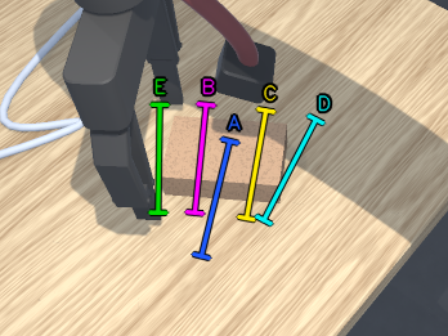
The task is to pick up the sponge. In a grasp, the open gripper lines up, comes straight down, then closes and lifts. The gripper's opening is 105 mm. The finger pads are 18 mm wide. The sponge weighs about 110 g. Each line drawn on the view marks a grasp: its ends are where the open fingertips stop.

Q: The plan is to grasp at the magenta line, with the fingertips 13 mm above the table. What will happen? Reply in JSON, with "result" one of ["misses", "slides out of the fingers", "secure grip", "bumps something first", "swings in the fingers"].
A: {"result": "secure grip"}
